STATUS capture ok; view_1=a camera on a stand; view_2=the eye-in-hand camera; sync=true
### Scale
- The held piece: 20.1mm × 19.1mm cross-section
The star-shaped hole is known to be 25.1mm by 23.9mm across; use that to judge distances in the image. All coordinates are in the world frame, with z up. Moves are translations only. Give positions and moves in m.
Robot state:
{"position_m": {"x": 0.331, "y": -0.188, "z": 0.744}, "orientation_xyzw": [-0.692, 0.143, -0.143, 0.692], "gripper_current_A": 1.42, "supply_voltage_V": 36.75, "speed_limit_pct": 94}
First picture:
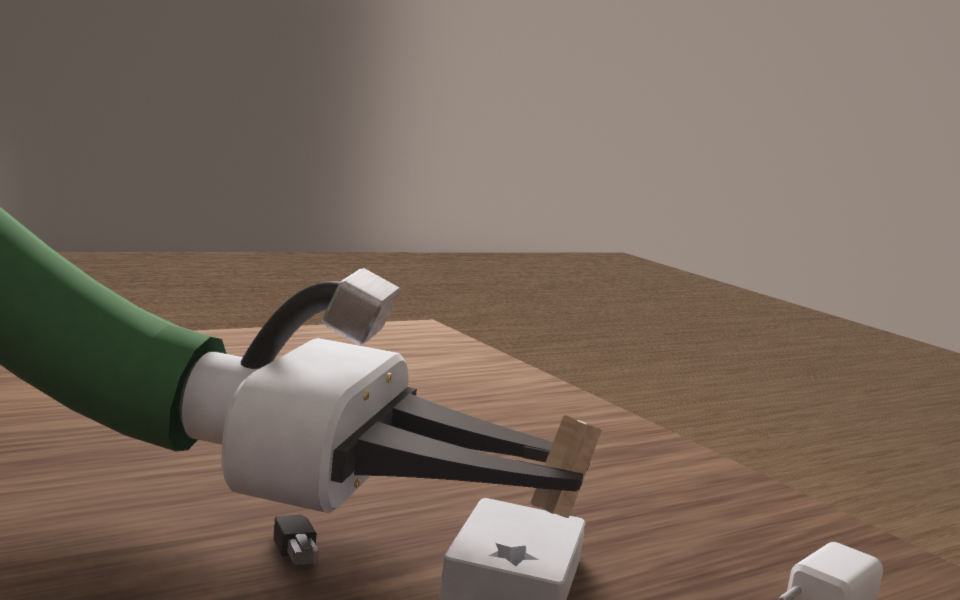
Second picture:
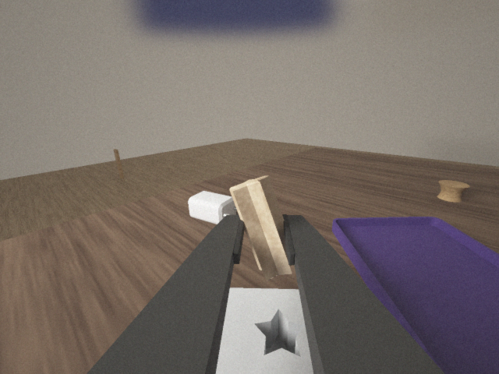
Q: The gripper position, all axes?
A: {"x": 0.331, "y": -0.188, "z": 0.744}
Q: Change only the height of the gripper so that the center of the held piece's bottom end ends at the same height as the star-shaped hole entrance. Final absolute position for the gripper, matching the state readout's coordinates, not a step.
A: {"x": 0.331, "y": -0.188, "z": 0.719}
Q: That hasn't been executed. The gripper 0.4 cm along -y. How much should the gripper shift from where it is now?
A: {"x": 0.000, "y": -0.004, "z": 0.000}
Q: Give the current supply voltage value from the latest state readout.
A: 36.75 V
